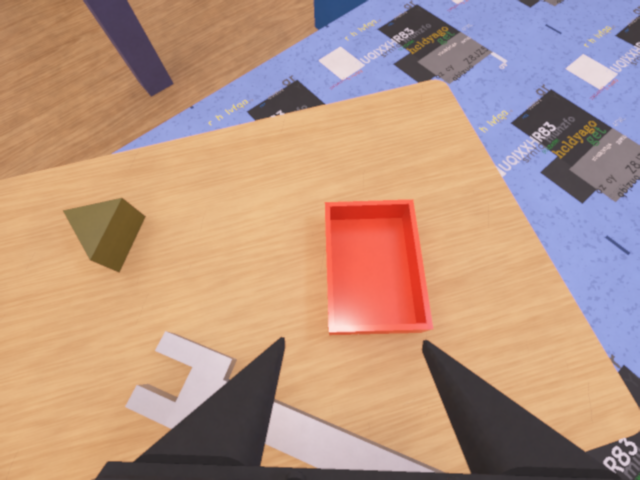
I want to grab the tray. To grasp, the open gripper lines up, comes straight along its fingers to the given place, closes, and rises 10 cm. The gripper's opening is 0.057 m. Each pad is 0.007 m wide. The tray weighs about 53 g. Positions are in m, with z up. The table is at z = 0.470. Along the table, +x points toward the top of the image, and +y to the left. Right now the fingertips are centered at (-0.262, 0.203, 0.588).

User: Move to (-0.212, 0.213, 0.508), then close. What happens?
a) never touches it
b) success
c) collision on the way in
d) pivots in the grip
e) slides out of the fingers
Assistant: a

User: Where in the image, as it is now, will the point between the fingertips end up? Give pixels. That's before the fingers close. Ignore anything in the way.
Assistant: (328, 277)

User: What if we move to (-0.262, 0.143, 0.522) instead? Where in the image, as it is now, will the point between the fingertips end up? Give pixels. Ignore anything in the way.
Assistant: (444, 349)

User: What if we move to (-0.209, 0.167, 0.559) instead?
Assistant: (409, 248)

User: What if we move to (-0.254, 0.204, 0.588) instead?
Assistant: (350, 323)

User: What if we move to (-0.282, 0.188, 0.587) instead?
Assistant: (394, 398)

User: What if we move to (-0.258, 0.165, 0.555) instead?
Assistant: (422, 339)

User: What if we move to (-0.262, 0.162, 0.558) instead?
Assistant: (430, 346)

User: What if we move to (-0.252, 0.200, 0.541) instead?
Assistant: (352, 329)

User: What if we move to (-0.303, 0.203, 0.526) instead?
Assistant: (348, 427)
